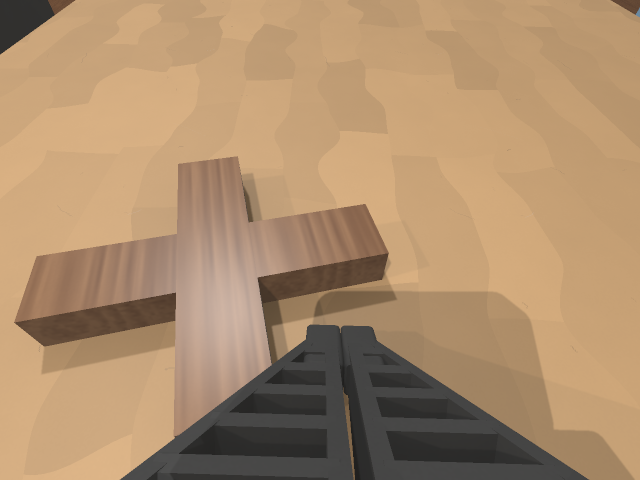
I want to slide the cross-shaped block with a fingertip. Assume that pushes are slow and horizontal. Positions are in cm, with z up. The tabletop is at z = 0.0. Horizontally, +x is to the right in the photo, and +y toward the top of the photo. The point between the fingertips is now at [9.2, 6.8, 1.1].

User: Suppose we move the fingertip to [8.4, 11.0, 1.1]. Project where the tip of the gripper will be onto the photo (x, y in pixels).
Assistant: [314, 238]

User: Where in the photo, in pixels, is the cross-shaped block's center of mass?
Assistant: [219, 268]

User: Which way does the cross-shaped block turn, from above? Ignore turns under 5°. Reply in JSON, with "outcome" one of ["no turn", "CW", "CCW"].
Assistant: {"outcome": "CCW"}

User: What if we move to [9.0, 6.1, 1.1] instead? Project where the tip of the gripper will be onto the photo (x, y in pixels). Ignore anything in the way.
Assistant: [333, 359]

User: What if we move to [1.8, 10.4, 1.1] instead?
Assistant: [139, 246]

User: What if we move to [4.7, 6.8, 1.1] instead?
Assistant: [195, 335]
